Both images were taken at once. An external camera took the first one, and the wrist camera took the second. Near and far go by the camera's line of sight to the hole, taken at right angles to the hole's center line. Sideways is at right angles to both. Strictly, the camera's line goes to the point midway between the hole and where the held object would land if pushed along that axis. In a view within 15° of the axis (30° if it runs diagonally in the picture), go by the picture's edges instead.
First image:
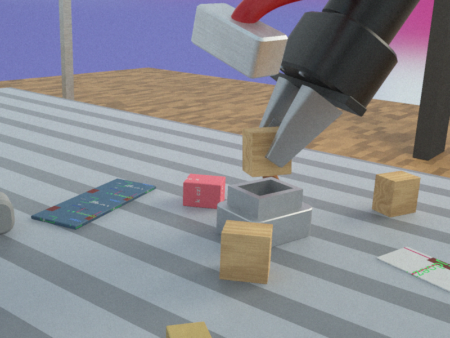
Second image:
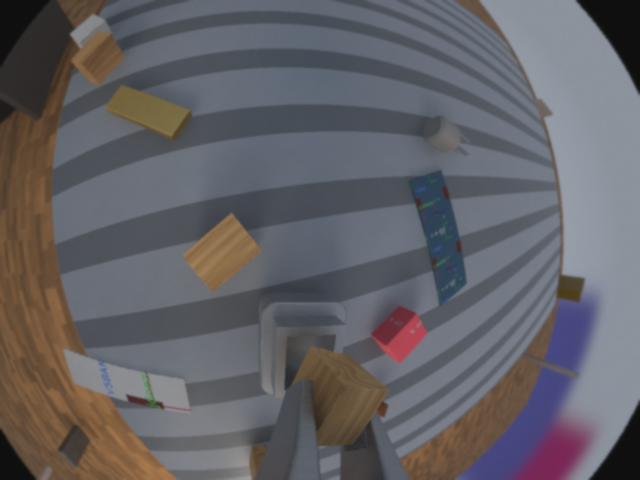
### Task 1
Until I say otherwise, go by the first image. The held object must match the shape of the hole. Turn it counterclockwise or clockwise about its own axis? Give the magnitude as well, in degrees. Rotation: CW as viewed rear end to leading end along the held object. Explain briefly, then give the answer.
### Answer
Across its leading end, its midline runs from (247, 173) to (285, 170)
Matched to the hole, that would run from (250, 175) to (281, 169)
So it's rolled about 21° clockwise
=> 21 degrees counterclockwise
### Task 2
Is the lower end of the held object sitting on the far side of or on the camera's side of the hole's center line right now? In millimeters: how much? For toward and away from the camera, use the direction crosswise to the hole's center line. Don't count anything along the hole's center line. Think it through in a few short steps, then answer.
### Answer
The first image: leading end at (266, 172), hole at (265, 187)
The second image: leading end at (317, 377), hole at (309, 364)
Let g be the gap along the axis, d the offset away from the first image's camera, and s the offset to the right in the first image
s ≈ 0.0 mm
In the first image it looks 10.8 mm out along the axis: 0.95 g + 0.31 d = 10.8
In the second image it looks 7.2 mm out along the axis: 0.59 g + 0.76 d + 0.27 s = 7.2
Solving: g = 11.1 mm, d = 0.9 mm
=> 0.9 mm to the far side
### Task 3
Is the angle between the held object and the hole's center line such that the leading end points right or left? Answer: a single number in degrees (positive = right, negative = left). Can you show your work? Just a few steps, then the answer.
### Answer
Leading end at (266, 172)
30 mm back along its center line: (267, 131)
If it were straight, that would be at (269, 131)
The difference has a component of 2.2 px left
At about 1.41 px/mm, that's 2.2 / 1.41 = 1.6 mm
Its rear end leans asin(1.6 / 30) = 3° that way, so its leading end points right
=> 3
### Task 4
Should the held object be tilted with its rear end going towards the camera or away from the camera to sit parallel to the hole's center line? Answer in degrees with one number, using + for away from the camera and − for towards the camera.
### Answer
-3
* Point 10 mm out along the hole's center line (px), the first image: (266, 174)
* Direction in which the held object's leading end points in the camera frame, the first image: [0.01, 0.97, 0.23]
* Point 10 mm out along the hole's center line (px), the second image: (315, 375)
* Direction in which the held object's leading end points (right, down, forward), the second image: [-0.35, -0.06, 0.93]
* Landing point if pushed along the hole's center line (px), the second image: (310, 365)
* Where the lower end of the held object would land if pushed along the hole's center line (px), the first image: (265, 187)
